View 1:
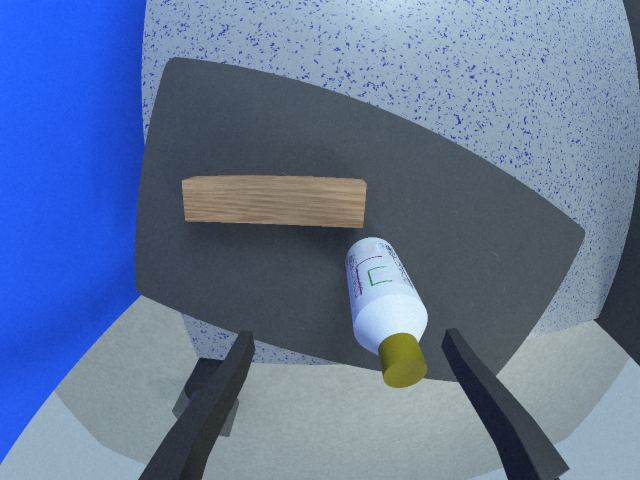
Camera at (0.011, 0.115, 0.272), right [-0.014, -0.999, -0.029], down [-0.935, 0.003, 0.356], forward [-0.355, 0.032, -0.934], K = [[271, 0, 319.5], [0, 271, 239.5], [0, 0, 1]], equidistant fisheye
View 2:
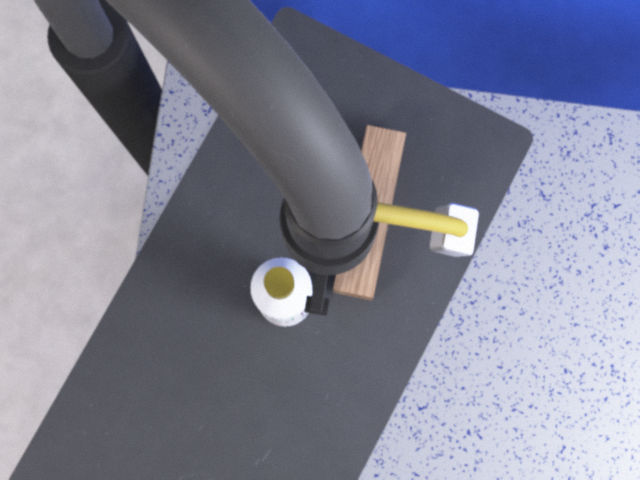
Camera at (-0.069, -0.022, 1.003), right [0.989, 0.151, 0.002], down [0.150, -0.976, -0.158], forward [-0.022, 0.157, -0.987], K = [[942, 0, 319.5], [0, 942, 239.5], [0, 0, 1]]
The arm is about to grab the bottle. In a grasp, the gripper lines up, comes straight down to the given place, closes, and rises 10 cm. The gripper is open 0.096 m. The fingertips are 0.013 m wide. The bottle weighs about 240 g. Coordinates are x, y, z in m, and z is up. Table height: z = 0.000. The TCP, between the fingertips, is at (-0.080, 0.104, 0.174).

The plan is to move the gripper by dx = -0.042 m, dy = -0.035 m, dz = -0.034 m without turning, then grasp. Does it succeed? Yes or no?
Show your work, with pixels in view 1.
Open fingertips: (325, 355) and (457, 347)
Their height above the table: 0.140 m
Way in: clear.
The fingers overlap it by 0.023 m from their tips.
Width at the pads: 0.027 m
Once gripped, the pads press on it head-on.
Weight: about 240 g
Center of mass: (381, 293), 0.004 m horizontally from the middle of where it's gripped
The pads can hold that.
Answer: Yes
